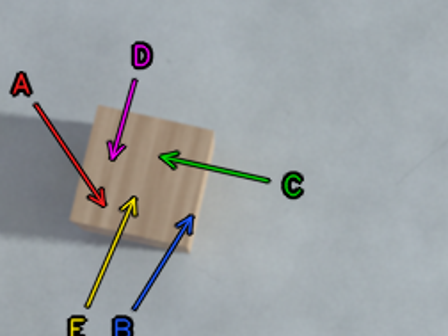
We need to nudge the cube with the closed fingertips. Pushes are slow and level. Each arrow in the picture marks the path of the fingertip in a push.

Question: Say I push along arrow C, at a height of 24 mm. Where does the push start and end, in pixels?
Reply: From (268, 180) to (161, 157)

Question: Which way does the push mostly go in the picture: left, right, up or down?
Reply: left

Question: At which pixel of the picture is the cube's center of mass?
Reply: (145, 182)

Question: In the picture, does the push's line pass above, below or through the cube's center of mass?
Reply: Above it

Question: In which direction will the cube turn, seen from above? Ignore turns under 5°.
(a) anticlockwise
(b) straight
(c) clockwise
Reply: a
